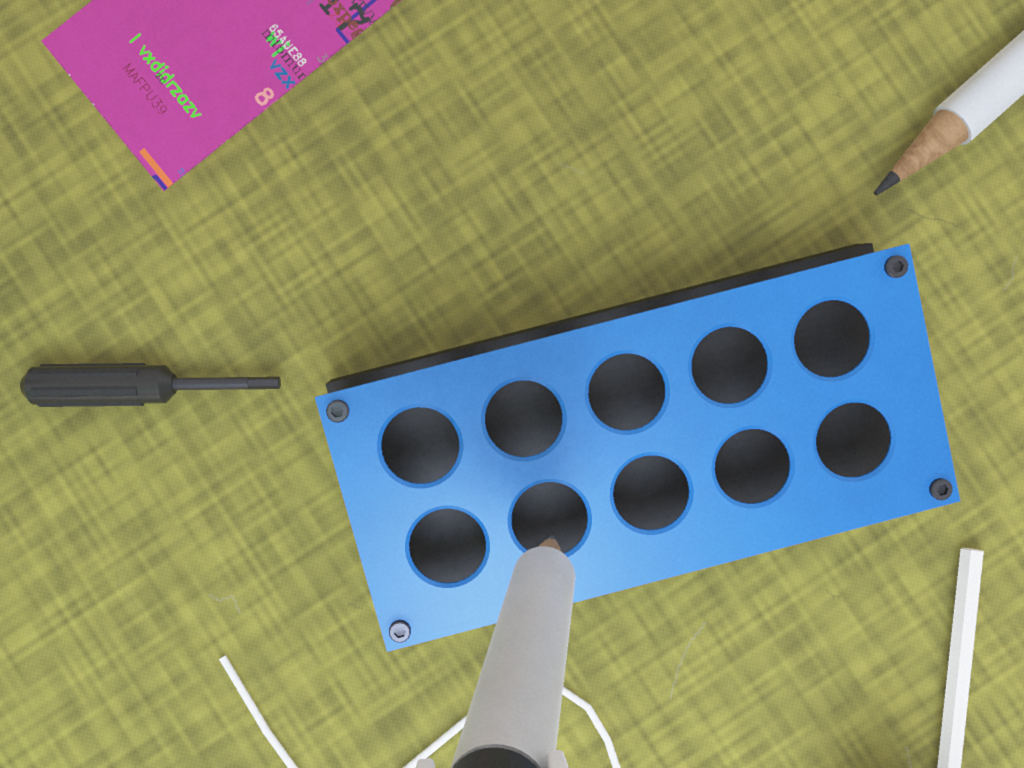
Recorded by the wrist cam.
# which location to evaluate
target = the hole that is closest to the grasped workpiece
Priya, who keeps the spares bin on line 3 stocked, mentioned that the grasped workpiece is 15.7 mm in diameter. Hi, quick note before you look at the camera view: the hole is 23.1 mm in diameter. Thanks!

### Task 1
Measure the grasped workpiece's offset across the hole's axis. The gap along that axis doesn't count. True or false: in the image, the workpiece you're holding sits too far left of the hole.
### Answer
True
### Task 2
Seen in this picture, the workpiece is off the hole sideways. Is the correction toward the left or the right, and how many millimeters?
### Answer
Toward the right, 1 mm
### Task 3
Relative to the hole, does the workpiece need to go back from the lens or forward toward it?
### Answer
Forward toward the lens, 1 mm.
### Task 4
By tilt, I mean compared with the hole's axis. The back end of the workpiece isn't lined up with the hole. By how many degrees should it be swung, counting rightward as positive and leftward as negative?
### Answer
+8°
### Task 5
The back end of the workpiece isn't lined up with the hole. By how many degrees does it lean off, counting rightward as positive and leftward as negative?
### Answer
-8°
